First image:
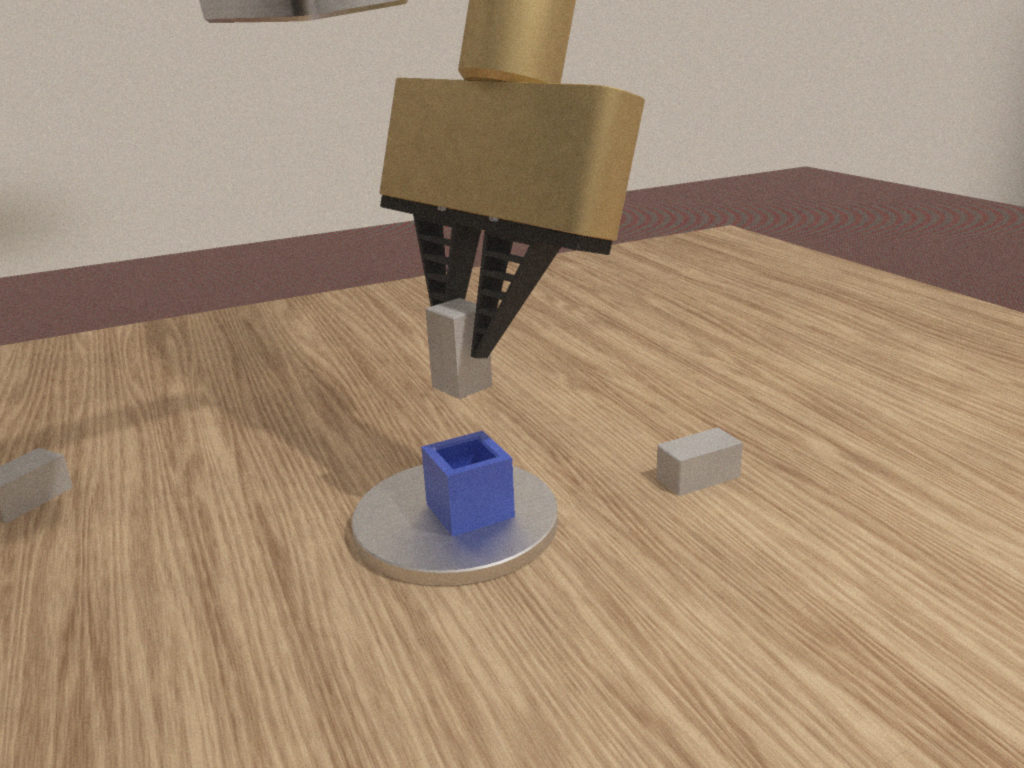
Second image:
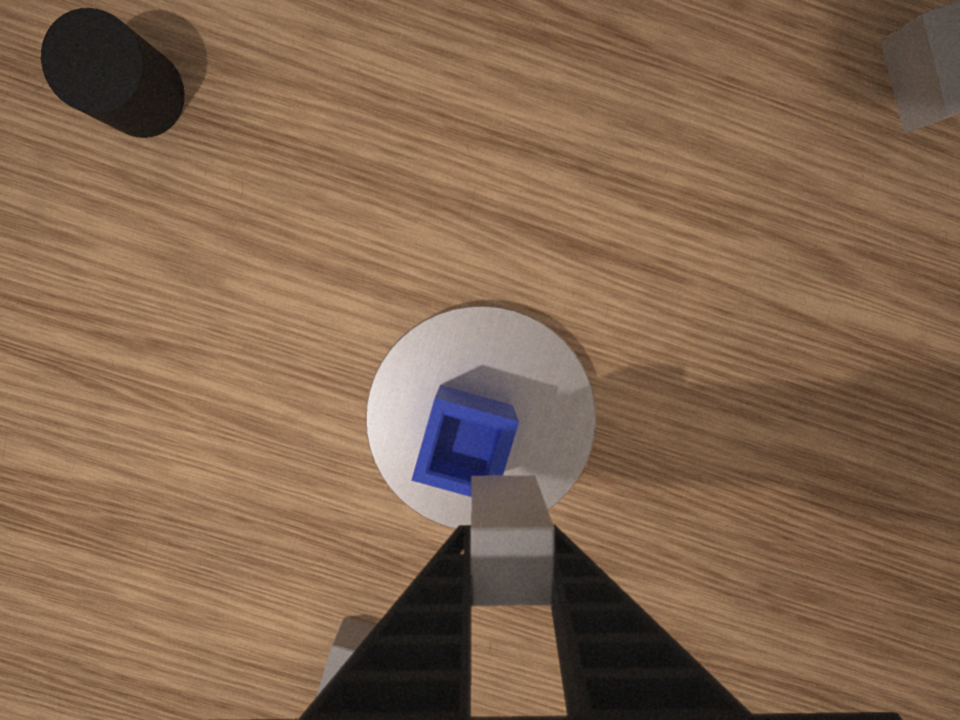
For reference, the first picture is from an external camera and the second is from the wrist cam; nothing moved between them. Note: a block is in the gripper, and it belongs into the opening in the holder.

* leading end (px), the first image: (462, 387)
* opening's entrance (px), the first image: (465, 452)
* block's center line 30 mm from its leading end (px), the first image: (457, 325)
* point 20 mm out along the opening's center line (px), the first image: (463, 412)
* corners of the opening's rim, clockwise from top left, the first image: (435, 448), (477, 437), (497, 456), (453, 468)
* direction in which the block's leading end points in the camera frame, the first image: [0.04, 0.91, 0.40]
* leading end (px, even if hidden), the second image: (503, 505)
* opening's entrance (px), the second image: (464, 451)
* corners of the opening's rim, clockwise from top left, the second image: (444, 415), (501, 431), (485, 486), (428, 471)
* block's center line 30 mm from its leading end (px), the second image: (510, 551)
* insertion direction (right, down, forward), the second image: [-0.01, -0.10, 0.99]
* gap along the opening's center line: 25 mm
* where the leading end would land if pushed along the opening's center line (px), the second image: (499, 478)
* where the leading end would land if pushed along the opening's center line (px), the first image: (465, 435)

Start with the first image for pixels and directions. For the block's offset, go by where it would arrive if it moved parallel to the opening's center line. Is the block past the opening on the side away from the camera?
Yes

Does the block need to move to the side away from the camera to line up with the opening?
No

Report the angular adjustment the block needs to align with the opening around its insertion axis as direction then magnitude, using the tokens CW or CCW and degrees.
CW 16.2

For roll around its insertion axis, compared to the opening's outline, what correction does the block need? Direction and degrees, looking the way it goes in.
Clockwise 16.2°
